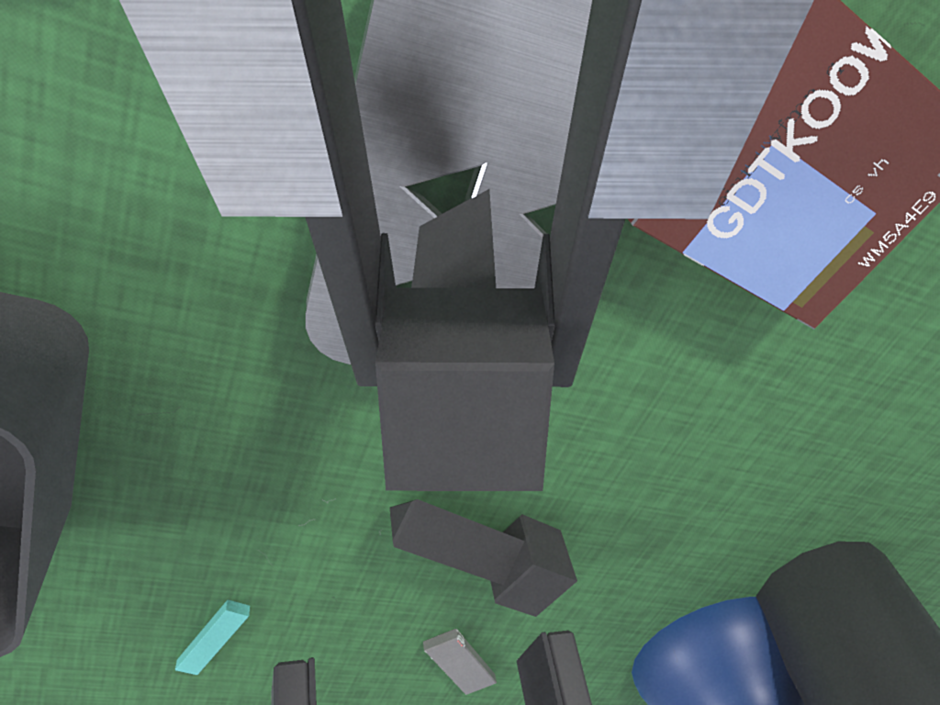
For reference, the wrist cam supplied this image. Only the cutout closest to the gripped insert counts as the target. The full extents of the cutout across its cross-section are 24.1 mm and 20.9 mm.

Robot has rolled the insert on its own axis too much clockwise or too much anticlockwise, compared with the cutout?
anticlockwise
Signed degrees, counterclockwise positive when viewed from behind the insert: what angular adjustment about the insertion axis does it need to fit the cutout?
-17
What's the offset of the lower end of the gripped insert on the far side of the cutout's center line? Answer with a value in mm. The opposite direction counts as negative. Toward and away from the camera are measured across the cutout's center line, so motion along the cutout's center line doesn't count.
-2
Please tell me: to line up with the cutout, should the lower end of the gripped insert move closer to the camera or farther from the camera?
farther
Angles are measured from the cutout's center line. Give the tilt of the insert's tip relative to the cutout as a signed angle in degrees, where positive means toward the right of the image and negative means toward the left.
+8°
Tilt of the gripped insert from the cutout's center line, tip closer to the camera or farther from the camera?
farther
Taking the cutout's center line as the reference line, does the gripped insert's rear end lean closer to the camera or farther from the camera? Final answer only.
closer
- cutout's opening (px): (449, 197)
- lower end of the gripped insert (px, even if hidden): (465, 224)
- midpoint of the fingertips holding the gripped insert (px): (465, 346)
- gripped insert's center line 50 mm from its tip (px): (465, 320)
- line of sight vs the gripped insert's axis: 24°
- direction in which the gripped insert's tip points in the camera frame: [0.00, -0.56, 0.83]
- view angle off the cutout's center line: 26°
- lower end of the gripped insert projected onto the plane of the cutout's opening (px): (454, 191)
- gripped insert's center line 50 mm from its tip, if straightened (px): (499, 325)
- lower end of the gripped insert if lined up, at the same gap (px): (460, 231)
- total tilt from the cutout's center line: 9°
